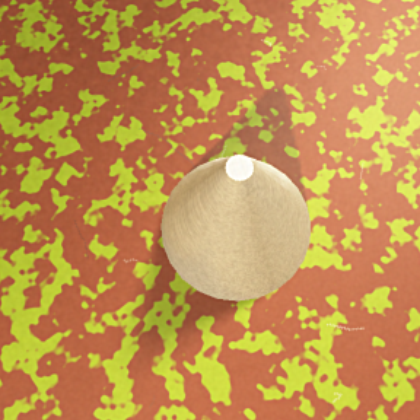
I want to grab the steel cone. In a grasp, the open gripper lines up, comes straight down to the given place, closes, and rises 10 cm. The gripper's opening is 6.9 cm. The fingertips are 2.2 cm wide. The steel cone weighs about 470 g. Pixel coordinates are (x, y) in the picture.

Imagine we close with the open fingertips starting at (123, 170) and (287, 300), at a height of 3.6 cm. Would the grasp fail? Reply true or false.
true
